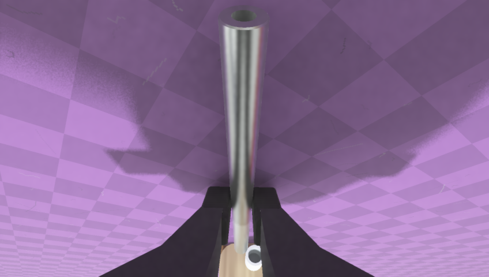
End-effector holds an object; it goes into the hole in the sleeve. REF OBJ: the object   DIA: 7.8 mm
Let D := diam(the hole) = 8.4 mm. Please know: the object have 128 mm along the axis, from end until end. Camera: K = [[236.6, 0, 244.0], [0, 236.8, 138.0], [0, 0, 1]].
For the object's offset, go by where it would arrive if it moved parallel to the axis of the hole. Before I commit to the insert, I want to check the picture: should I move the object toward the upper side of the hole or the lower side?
Move it toward the lower side in the picture.
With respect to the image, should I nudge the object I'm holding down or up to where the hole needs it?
down
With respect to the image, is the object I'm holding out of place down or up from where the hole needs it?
up
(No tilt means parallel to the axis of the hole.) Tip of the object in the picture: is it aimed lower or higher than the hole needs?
lower
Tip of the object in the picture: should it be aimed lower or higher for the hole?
higher
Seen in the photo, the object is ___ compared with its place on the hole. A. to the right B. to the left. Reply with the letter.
B
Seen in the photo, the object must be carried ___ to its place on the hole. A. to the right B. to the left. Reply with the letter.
A
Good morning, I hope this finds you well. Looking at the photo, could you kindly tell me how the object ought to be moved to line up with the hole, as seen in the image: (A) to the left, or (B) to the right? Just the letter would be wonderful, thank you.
B
